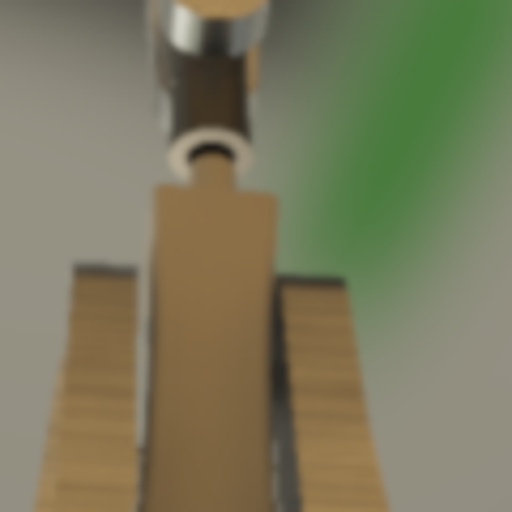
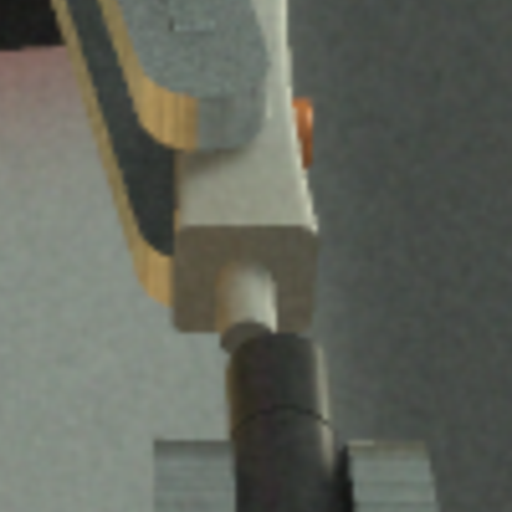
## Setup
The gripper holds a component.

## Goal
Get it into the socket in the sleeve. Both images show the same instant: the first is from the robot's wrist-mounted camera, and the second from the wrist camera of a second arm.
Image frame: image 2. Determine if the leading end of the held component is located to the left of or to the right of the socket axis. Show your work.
Tip at (248, 341), socket at (278, 372)
Gap along the axis ≈ 2.8 mm
Pushed straight in, it lands at (250, 371)
Its miss has a component of 28.1 px left
Scale that way ≈ 15.91 px/mm
Offset = 28.1 / 15.91 = 1.8 mm
Final answer: Left
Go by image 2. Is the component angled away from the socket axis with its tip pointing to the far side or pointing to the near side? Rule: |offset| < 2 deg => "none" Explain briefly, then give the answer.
Tip at (248, 341)
10 mm back along its center line: (240, 236)
If it were straight, that would be at (243, 242)
The difference has a component of 6.4 px to the near side
At about 11.63 px/mm, that's 6.4 / 11.63 = 0.6 mm
Its rear end leans asin(0.6 / 10) = 3° that way, so its tip points to the far side
Final answer: Far side
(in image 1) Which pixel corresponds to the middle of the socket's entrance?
(211, 157)
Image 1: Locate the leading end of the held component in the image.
(212, 170)
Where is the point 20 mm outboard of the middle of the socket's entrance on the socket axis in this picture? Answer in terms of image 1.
(220, 382)
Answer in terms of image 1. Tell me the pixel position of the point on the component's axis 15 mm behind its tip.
(208, 336)
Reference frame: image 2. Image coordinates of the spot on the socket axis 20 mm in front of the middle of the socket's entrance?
(265, 180)
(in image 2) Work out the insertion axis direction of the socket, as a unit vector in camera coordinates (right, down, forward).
[-0.01, 0.48, -0.88]
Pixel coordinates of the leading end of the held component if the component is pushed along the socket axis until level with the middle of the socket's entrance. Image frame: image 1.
(211, 142)
